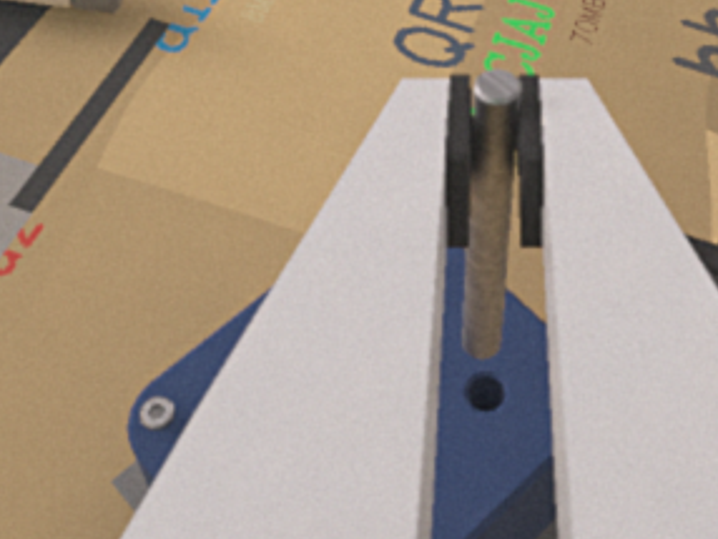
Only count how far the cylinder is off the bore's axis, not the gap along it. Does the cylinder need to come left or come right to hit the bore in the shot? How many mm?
Right, 0.6 mm
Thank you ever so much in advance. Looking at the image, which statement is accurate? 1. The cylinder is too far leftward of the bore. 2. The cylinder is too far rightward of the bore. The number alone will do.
1
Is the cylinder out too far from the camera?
No
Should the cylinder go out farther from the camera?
Yes
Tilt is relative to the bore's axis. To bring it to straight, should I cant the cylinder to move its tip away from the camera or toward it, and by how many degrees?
Tip away from the camera, 6°
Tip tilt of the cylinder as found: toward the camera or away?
As found, the tip is tilted 6° toward the camera.
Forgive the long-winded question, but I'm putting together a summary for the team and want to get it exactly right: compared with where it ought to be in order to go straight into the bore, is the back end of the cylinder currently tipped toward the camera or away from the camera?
Away
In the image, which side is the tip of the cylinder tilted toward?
Left
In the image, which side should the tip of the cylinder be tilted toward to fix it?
Right
